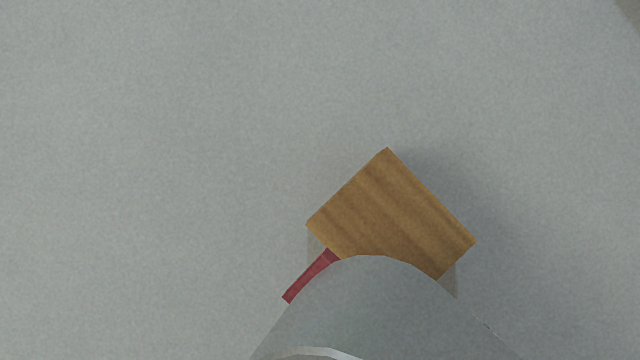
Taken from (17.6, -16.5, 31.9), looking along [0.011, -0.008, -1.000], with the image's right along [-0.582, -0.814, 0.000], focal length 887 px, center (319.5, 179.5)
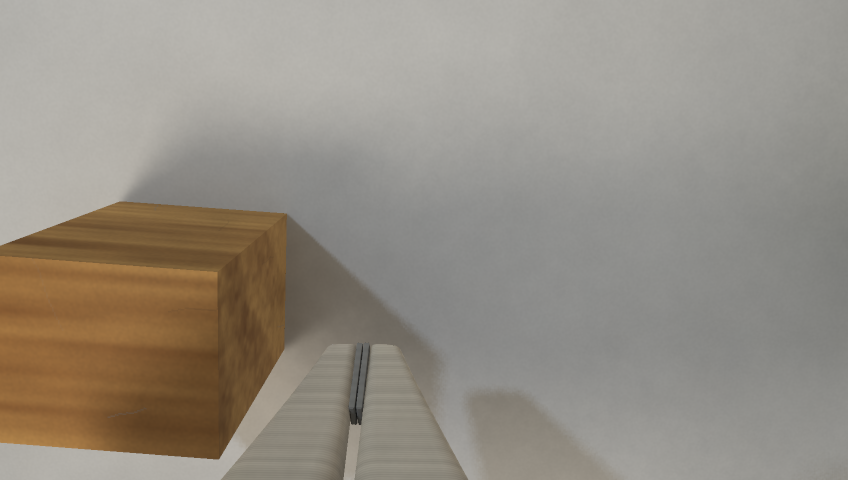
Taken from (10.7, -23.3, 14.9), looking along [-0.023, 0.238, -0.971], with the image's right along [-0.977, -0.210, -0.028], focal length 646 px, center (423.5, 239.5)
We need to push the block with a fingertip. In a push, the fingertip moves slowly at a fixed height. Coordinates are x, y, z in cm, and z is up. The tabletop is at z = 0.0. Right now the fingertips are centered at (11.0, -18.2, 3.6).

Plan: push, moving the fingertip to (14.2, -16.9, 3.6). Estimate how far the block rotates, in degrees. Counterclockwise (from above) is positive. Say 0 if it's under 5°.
-35

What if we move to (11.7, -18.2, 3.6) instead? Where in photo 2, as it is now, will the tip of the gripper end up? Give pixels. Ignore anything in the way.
(330, 344)

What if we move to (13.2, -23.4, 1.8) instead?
(317, 51)
